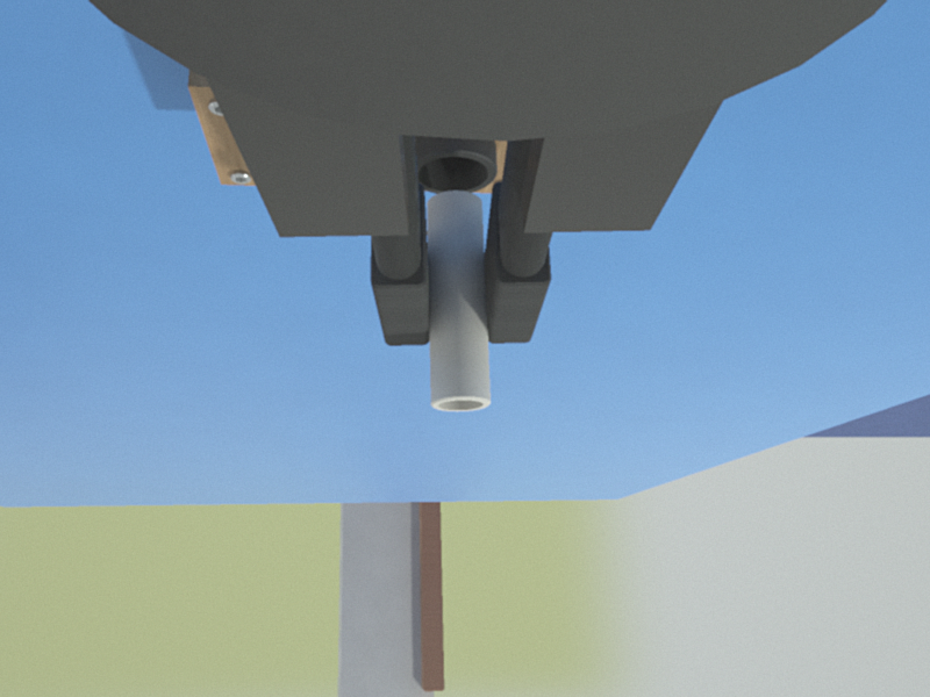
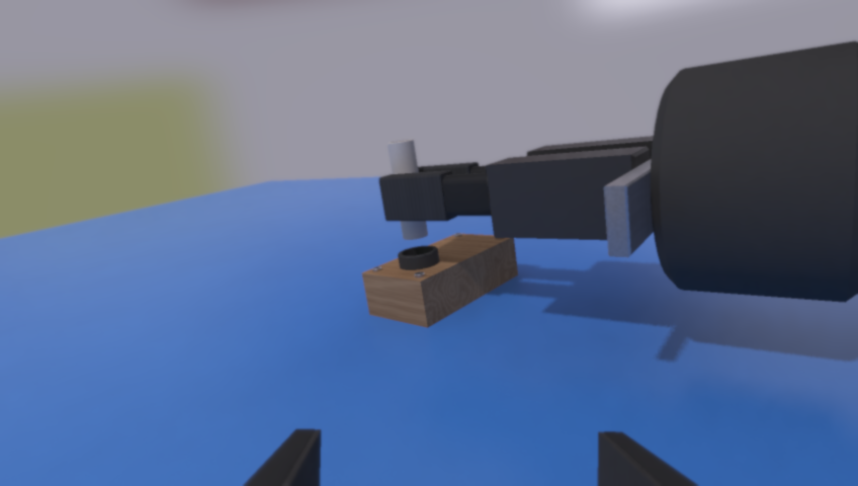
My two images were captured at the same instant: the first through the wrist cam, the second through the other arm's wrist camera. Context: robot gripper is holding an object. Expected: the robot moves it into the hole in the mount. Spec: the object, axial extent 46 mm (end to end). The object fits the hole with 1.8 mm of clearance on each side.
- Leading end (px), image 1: (454, 204)
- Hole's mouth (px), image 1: (453, 175)
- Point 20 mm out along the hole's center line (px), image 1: (455, 256)
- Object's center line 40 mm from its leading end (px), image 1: (459, 376)
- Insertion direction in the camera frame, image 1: [-0.03, -0.96, 0.29]
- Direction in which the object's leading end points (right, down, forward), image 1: [-0.03, -0.96, 0.29]
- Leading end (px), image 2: (415, 236)
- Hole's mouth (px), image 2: (417, 250)
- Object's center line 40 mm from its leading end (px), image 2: (402, 154)
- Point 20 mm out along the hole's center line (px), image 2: (411, 211)
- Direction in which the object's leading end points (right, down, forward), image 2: [0.15, 0.96, 0.24]
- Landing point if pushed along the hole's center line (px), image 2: (417, 251)
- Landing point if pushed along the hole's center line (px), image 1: (453, 174)
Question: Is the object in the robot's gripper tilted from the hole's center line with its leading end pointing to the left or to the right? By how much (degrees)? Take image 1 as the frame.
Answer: 0 degrees
